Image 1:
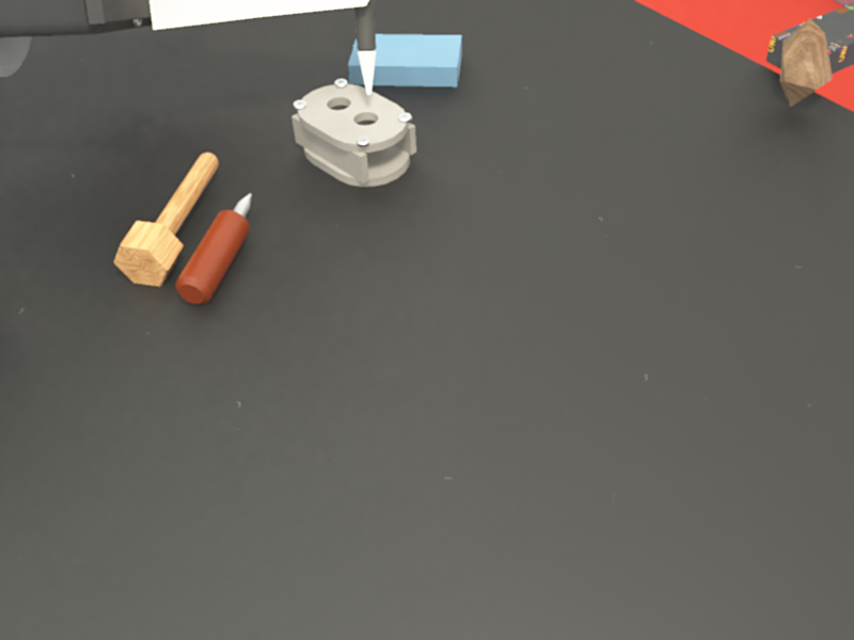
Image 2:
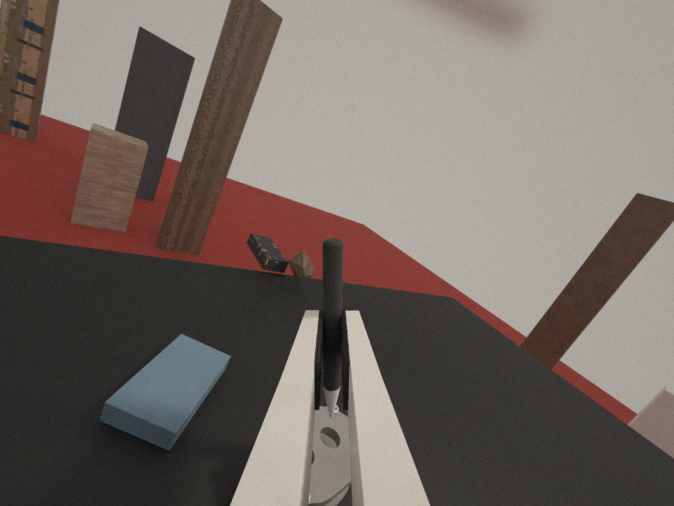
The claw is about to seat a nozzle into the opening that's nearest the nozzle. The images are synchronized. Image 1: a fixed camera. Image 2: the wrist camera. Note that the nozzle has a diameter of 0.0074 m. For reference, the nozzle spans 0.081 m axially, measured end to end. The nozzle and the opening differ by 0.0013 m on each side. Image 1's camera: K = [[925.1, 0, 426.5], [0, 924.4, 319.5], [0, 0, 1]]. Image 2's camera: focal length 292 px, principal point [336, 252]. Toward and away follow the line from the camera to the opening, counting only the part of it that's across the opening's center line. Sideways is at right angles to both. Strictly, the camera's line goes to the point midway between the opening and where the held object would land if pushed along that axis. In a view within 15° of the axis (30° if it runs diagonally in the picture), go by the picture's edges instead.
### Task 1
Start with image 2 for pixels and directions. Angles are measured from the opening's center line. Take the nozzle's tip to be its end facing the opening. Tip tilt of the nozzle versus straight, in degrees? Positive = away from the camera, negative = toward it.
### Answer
+11°
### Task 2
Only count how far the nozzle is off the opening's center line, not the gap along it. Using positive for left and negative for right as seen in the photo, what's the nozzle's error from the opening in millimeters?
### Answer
+4.1 mm
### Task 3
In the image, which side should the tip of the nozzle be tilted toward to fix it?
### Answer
Left
